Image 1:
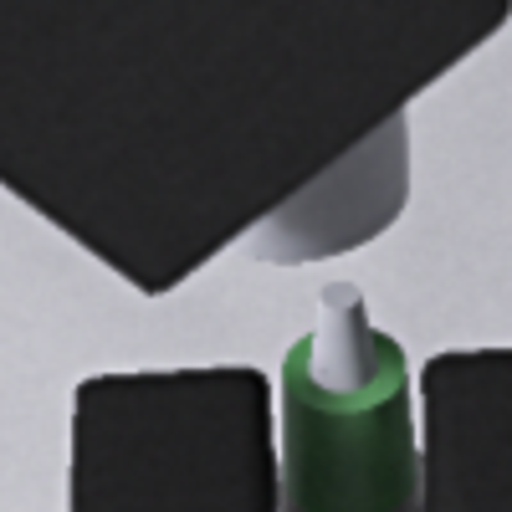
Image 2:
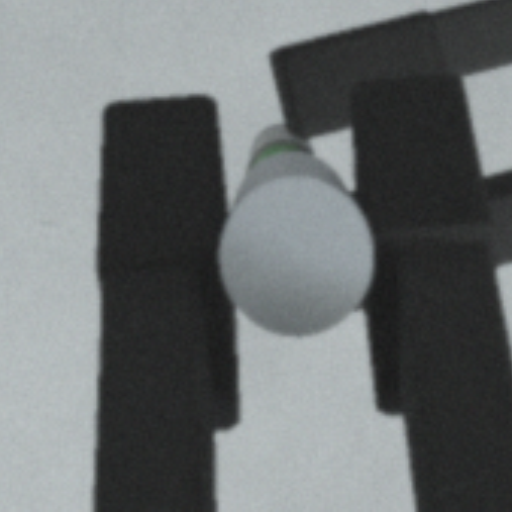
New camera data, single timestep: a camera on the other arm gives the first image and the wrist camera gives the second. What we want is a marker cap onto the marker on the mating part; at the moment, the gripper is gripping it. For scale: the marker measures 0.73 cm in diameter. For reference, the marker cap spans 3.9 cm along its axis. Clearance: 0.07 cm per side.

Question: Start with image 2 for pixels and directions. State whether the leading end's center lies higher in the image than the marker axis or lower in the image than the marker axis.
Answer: Lower
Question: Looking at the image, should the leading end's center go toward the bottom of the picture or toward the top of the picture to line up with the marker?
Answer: Up
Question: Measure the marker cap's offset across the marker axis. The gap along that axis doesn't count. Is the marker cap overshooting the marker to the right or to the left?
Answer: right
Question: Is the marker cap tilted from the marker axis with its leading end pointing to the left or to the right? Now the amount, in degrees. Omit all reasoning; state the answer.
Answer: 0°
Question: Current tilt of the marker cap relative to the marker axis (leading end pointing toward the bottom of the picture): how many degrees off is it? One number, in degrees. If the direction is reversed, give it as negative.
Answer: 0
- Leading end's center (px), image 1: (296, 190)
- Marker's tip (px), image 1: (340, 294)
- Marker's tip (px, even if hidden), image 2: (283, 187)
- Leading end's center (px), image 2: (292, 211)
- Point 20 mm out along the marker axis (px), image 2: (284, 203)
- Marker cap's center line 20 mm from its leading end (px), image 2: (294, 231)
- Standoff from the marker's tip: 7.3 mm
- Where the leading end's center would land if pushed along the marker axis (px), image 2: (291, 205)
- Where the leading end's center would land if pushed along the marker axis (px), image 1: (303, 301)
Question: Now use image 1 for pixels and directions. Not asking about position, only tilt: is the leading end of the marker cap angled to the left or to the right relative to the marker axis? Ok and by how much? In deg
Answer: 0°
